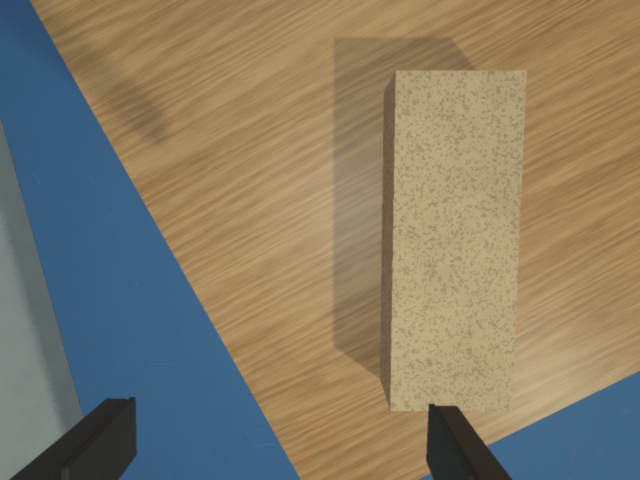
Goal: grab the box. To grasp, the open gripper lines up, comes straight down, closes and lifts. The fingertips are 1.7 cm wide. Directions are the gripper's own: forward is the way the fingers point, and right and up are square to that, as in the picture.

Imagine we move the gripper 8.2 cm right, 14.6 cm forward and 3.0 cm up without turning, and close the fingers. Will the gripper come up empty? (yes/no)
no
